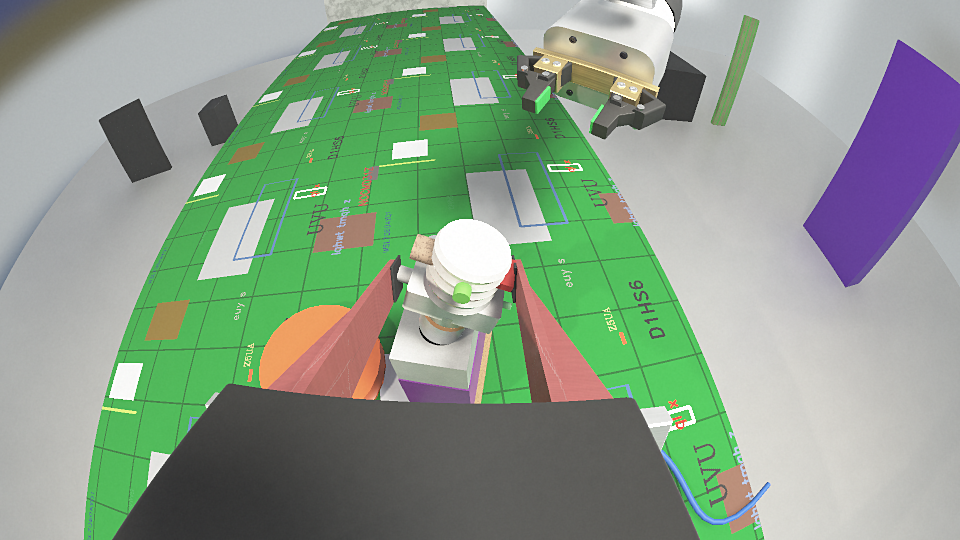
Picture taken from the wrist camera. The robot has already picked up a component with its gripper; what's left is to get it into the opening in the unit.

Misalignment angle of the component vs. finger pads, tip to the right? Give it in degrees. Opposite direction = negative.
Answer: -18
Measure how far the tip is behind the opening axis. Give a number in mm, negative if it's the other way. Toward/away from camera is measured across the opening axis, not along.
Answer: -2
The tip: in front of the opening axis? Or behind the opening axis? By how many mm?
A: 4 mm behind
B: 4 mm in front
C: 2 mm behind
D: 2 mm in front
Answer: D
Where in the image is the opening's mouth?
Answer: (441, 325)
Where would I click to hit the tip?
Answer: (441, 324)
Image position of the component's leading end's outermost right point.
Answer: (461, 324)
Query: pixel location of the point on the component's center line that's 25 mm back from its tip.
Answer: (452, 298)
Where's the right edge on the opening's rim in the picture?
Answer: (464, 321)
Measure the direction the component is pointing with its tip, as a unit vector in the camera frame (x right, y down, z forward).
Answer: [-0.31, 0.60, 0.74]
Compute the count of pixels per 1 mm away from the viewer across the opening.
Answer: 1.6
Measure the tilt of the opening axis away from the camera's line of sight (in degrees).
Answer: 32
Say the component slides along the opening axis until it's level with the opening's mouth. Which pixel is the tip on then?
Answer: (441, 328)
